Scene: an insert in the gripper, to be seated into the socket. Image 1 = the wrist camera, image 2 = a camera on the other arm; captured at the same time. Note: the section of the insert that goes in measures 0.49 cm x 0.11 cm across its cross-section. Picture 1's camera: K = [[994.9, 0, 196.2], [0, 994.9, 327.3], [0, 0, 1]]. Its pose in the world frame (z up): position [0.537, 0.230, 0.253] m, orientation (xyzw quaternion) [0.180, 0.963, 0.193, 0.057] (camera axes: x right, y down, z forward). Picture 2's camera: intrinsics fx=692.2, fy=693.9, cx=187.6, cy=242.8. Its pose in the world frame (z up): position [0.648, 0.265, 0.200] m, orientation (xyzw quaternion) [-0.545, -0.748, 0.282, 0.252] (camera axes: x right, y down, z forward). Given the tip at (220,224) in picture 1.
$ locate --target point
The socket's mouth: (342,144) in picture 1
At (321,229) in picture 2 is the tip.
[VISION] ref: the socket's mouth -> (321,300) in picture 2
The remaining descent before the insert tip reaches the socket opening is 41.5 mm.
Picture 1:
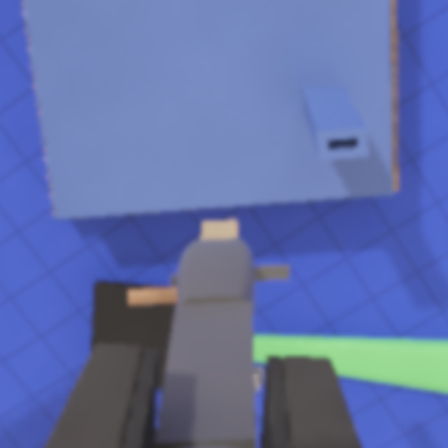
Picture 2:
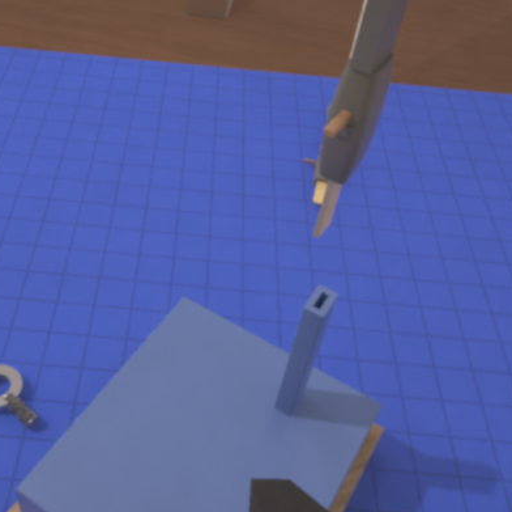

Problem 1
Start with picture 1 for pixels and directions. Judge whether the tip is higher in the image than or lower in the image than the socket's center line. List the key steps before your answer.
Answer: Tip at (220,224), socket at (342,144)
Gap along the axis ≈ 41.5 mm
Pushed straight in, it lands at (224,157)
Its miss has a component of 13.7 px down in the image
Scale that way ≈ 5.46 px/mm
Offset = 13.7 / 5.46 = 2.5 mm
So: lower
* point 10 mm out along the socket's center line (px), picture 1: (348,157)
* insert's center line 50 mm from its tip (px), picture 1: (211,376)
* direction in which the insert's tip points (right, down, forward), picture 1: [0.04, -0.39, 0.92]
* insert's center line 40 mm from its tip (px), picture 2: (381,24)
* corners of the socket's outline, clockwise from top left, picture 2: (322,291), (329,295), (319,309), (312,306)
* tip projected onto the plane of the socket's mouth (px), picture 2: (282,362)

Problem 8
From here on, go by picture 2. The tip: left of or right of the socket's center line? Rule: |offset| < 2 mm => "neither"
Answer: left
